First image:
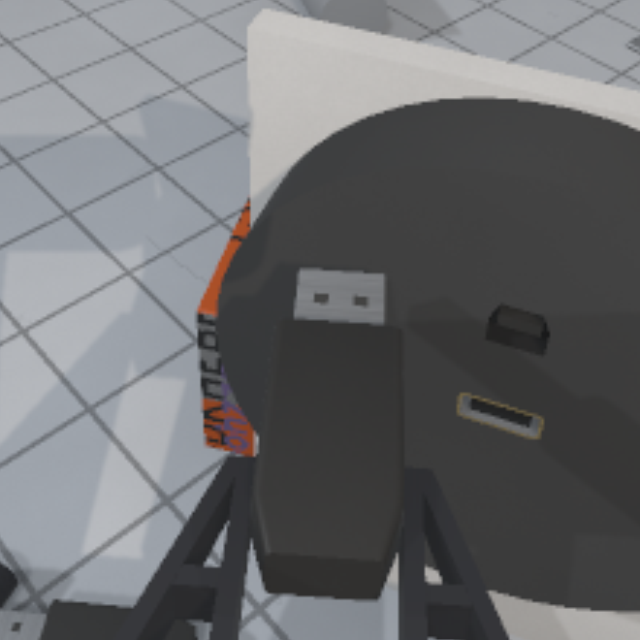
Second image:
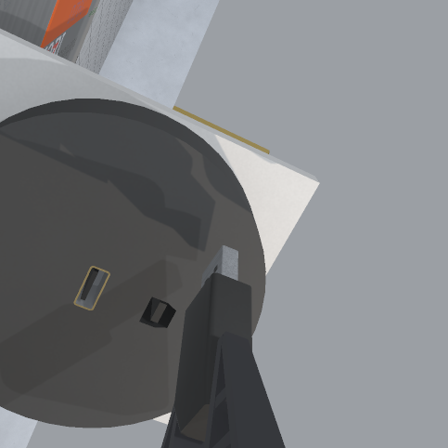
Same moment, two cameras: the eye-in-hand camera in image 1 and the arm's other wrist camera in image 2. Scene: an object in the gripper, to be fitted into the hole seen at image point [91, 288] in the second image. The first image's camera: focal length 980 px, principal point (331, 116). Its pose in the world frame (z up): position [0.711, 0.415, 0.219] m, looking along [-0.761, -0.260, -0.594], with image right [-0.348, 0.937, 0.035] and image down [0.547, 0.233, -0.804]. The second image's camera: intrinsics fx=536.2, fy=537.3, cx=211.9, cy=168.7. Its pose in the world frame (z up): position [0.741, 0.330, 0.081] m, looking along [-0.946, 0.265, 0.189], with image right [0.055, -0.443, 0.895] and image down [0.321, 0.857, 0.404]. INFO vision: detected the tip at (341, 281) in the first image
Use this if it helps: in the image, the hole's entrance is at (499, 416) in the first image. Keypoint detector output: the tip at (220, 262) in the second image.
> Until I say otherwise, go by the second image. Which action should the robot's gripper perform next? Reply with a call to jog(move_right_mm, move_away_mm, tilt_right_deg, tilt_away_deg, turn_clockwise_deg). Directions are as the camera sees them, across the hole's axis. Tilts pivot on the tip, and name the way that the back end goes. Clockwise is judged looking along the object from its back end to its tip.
jog(-32.8, 14.4, 4, -17, 0)
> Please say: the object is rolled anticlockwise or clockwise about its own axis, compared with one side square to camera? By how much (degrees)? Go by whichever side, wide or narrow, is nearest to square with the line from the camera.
Clockwise, 24°
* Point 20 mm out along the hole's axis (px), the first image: (468, 528)
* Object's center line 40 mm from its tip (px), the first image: (324, 548)
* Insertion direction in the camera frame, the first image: [0.35, -0.55, 0.76]
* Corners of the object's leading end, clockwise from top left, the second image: (222, 244), (238, 250), (217, 279), (202, 273)
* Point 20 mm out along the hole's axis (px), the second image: (78, 333)
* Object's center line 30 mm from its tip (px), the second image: (213, 364)
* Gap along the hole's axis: 6.6 mm
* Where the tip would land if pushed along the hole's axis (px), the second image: (218, 250)
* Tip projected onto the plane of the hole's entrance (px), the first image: (357, 250)
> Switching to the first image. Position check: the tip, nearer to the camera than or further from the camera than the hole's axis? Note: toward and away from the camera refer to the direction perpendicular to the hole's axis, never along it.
Nearer
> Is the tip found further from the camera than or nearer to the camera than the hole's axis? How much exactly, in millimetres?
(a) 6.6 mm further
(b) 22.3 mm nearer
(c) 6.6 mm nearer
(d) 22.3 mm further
b
